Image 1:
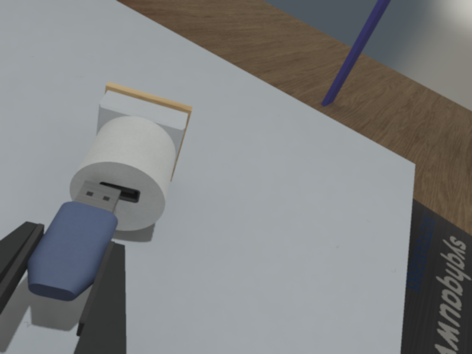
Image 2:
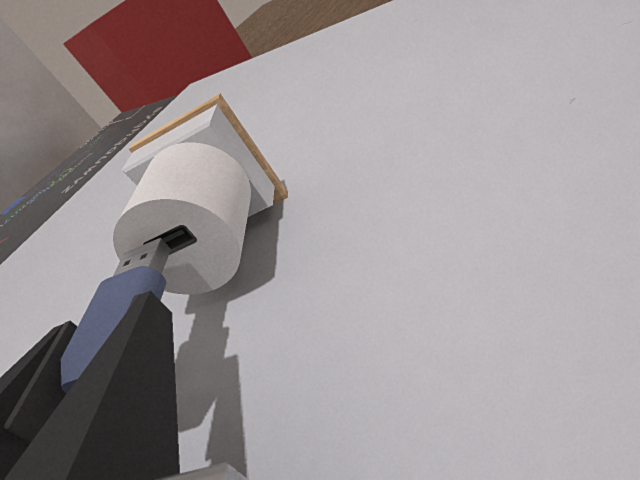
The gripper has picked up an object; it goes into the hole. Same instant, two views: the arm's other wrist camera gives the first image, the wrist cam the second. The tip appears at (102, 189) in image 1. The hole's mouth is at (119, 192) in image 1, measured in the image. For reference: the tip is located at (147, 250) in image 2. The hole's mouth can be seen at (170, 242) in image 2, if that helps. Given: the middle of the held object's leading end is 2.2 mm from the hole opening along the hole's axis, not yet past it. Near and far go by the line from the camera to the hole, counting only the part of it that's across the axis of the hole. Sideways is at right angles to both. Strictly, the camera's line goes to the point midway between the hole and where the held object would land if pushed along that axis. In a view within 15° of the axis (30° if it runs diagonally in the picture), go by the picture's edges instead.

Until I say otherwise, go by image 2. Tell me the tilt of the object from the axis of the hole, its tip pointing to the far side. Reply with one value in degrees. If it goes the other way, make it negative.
-2
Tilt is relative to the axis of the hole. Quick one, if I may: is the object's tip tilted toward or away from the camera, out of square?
Toward
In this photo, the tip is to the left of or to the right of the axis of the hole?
left
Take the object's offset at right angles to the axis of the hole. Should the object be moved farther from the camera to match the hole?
No
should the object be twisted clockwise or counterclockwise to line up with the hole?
counterclockwise
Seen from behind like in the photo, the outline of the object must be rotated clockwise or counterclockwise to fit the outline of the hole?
counterclockwise
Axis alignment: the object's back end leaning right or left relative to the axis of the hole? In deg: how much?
0 deg
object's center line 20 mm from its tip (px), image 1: (81, 233)
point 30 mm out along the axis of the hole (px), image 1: (92, 262)
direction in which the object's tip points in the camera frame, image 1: [0.02, -0.64, 0.77]
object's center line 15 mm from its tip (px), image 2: (129, 292)
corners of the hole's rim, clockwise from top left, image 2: (144, 244), (182, 226), (195, 240), (157, 257)
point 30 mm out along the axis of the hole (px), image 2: (136, 331)
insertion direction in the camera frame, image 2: [-0.03, -0.62, 0.78]
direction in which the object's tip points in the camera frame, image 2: [-0.01, -0.65, 0.76]
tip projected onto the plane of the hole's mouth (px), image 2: (149, 245)
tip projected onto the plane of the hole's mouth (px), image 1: (104, 185)
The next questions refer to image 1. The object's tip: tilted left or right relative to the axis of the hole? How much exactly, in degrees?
right, 2 deg
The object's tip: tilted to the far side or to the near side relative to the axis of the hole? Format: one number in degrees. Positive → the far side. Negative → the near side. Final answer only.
-1
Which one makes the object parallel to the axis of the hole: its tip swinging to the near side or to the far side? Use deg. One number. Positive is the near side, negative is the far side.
-1
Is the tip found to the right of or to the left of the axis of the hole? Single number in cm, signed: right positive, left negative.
-0.55
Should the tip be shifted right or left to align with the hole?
right
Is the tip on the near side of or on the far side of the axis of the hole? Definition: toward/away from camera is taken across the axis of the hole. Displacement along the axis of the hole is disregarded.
near side
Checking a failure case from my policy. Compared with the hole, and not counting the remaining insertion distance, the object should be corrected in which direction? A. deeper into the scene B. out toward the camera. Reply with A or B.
A
